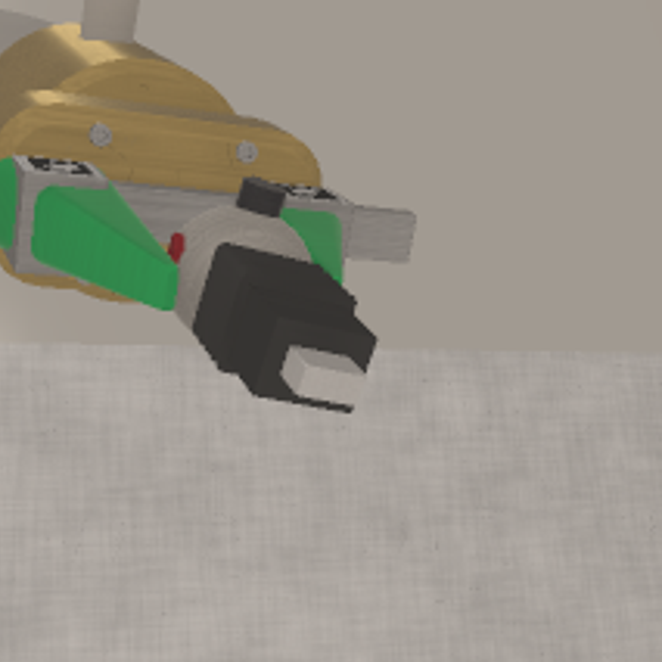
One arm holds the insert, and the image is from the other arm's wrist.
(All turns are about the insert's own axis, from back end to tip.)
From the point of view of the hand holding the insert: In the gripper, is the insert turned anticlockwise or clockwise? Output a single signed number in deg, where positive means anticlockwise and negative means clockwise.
8.1
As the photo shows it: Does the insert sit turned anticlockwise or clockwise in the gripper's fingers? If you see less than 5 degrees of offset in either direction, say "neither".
clockwise
